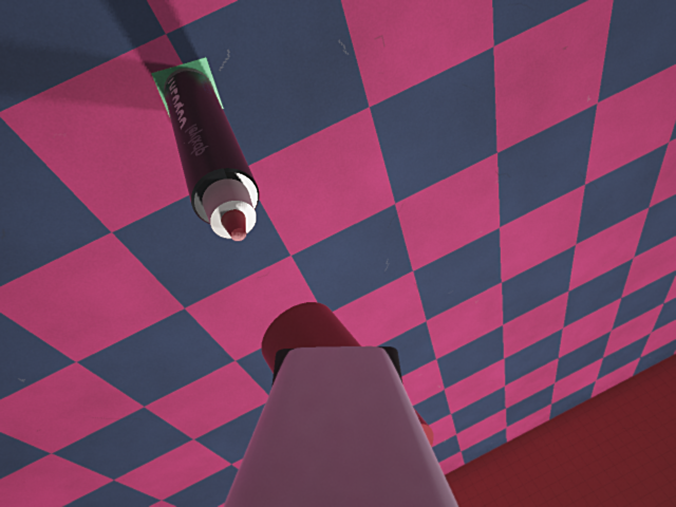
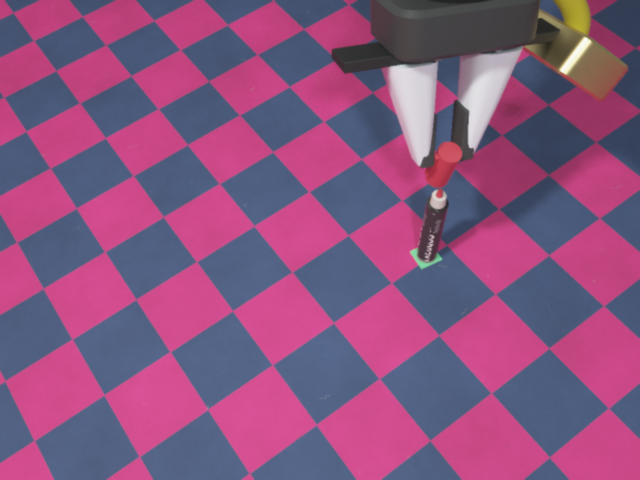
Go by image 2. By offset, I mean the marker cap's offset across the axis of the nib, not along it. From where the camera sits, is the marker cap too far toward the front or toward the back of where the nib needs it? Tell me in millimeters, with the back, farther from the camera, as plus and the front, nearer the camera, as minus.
-9 mm

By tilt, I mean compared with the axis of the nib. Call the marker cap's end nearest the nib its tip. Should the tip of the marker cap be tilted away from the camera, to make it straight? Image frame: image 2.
No

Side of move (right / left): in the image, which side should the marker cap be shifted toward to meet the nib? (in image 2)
Right

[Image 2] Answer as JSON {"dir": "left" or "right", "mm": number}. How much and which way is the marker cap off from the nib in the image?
{"dir": "left", "mm": 4}

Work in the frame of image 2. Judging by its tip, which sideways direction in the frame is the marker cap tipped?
Left
